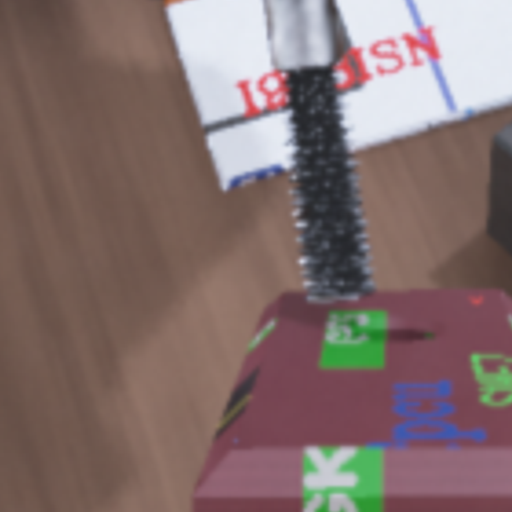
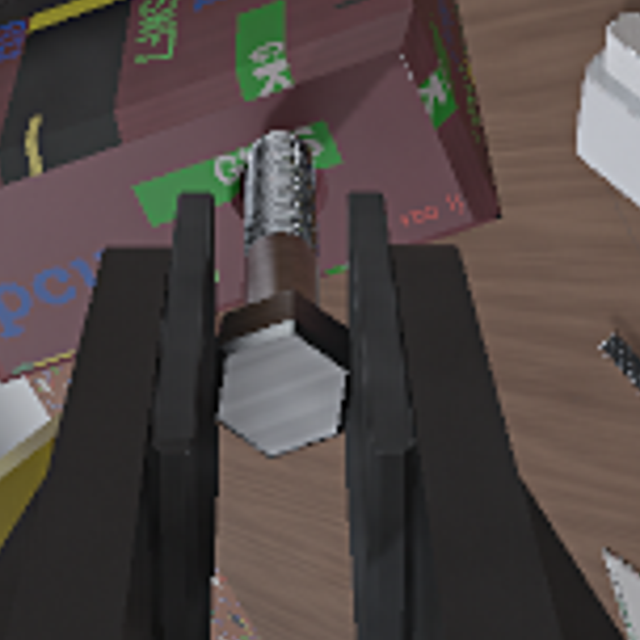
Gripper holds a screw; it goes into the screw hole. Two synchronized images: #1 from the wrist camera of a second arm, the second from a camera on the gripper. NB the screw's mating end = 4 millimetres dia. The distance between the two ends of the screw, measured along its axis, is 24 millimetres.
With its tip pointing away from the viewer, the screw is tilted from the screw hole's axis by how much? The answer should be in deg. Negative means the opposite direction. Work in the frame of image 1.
-3
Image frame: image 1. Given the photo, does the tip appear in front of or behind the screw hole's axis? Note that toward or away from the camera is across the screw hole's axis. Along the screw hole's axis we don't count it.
Behind
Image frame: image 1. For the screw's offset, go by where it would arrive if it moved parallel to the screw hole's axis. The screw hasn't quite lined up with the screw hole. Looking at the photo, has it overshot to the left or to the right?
It has overshot to the left.
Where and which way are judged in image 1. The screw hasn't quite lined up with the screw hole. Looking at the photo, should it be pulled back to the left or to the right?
It should be pulled back to the right.
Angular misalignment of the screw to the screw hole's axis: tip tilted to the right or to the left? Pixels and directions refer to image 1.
Right
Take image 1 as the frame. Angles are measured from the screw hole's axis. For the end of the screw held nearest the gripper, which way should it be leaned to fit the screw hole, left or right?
right
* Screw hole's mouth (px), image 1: [392, 328]
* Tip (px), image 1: [341, 296]
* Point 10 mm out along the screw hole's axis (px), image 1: [391, 140]
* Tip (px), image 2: [280, 161]
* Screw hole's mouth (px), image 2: [278, 190]
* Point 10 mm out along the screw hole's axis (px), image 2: [278, 295]
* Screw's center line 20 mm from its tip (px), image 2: [281, 346]
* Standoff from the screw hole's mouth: 1.5 mm
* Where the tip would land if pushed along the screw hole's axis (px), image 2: [280, 147]
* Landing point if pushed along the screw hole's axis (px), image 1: [341, 323]
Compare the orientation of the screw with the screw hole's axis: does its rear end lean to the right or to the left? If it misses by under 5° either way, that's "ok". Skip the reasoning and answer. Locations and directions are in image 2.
ok
